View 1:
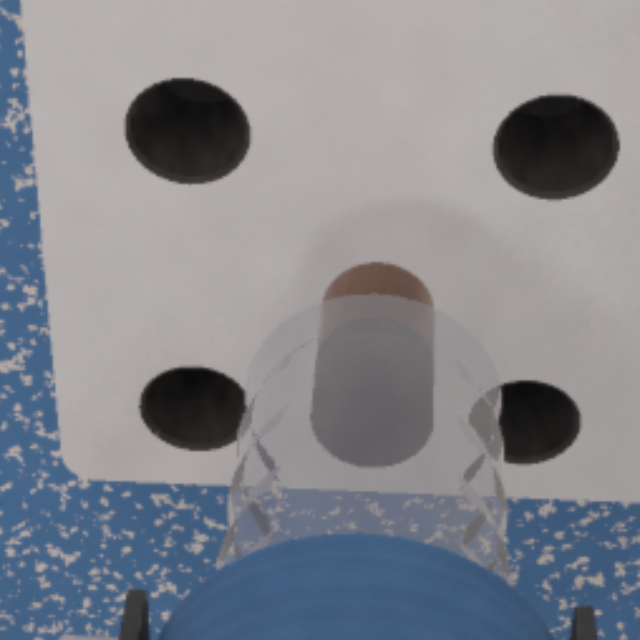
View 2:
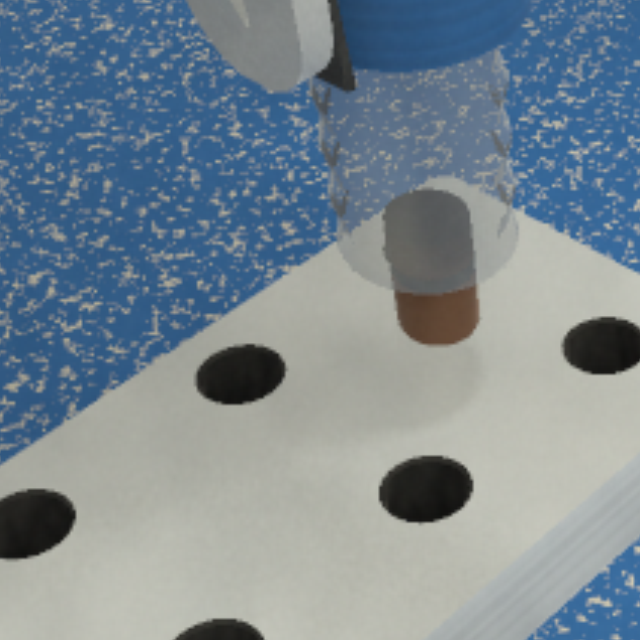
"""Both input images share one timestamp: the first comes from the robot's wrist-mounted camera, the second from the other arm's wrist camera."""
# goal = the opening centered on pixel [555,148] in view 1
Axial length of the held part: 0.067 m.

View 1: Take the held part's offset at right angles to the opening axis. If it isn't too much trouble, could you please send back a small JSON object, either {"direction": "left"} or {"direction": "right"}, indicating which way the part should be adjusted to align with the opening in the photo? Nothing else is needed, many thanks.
{"direction": "right"}
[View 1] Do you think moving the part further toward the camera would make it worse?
No
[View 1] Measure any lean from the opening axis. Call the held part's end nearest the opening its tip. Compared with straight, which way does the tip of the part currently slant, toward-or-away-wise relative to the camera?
Away from the camera
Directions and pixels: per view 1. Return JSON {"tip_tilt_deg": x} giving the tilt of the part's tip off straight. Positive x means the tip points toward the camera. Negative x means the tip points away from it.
{"tip_tilt_deg": -4}
